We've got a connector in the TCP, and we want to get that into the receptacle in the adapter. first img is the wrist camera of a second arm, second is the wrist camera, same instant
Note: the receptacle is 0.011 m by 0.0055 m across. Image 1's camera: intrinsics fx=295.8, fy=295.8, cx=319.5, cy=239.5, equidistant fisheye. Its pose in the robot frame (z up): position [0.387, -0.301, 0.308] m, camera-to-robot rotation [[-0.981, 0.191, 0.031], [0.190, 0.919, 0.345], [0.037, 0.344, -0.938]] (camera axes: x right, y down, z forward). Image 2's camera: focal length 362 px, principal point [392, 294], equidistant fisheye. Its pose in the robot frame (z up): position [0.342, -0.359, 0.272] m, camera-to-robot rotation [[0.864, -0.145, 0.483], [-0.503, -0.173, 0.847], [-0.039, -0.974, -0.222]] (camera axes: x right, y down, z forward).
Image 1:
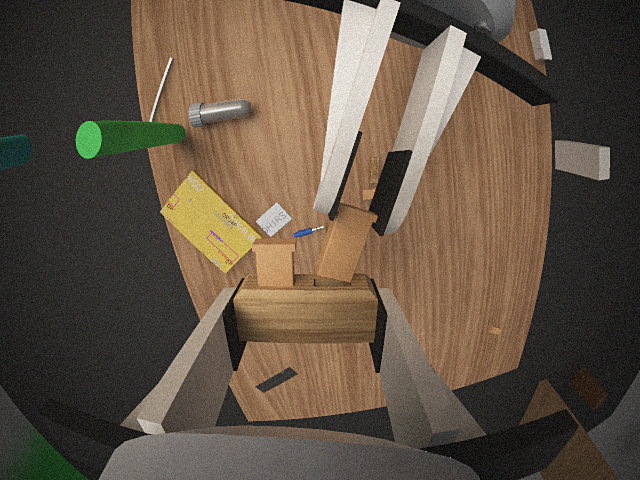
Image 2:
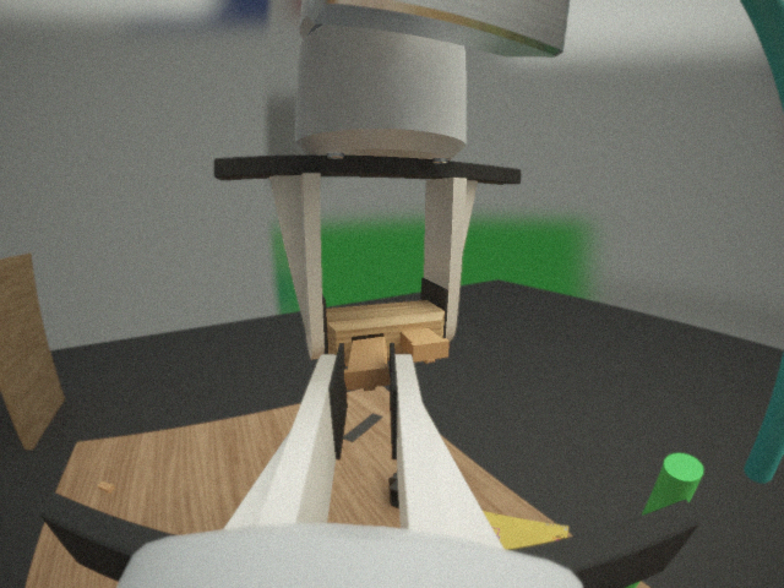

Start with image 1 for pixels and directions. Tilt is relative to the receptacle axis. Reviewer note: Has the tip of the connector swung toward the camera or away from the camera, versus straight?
The tip has swung 3.3° toward the camera.

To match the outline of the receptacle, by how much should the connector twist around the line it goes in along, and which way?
Clockwise, 9.4°.

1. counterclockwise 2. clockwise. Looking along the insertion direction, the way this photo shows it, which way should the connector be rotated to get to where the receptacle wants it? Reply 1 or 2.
2

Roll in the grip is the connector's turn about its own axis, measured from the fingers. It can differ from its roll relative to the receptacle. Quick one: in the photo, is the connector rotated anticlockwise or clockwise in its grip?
It's rotated anticlockwise in its grip.

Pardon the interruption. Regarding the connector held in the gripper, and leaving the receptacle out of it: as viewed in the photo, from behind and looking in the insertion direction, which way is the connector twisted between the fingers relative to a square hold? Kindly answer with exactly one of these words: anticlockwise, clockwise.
anticlockwise

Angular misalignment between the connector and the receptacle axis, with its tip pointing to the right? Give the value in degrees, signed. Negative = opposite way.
-17.5
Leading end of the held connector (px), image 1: [332, 276]
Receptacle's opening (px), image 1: [332, 282]
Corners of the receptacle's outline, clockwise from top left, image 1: [313, 278], [350, 278], [351, 286], [313, 286]
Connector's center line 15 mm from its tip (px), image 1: [349, 228]
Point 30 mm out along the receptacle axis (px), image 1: [333, 179]
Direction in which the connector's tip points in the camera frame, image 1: [-0.30, 0.92, 0.24]
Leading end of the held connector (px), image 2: [369, 345]
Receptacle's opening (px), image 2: [367, 342]
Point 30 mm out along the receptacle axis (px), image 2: [400, 386]
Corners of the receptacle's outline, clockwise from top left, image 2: [351, 336], [384, 332], [384, 348], [351, 352]
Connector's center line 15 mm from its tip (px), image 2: [368, 368]
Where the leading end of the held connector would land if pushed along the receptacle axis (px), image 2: [367, 343]
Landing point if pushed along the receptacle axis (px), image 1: [332, 282]
